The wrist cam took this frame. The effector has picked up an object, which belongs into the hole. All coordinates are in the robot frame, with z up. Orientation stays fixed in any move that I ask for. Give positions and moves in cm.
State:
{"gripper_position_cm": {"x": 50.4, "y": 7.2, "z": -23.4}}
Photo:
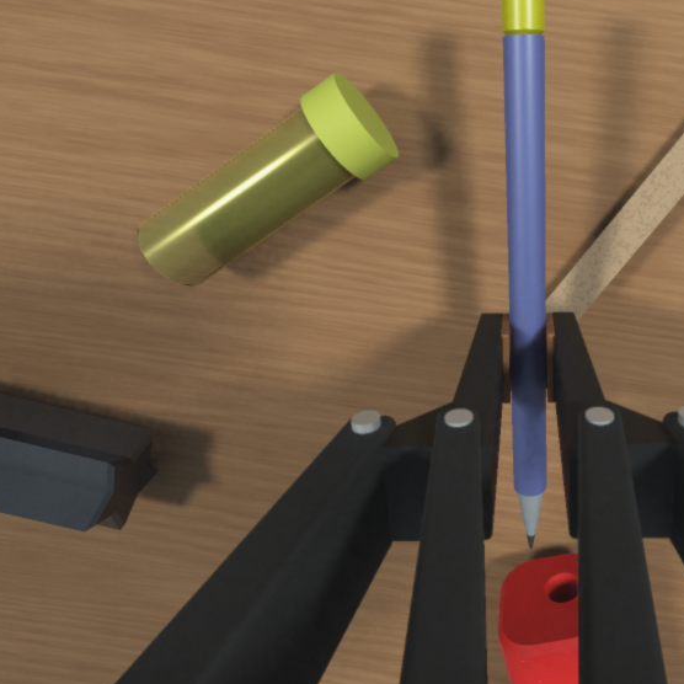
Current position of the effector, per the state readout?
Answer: {"x": 50.4, "y": 7.2, "z": -23.4}
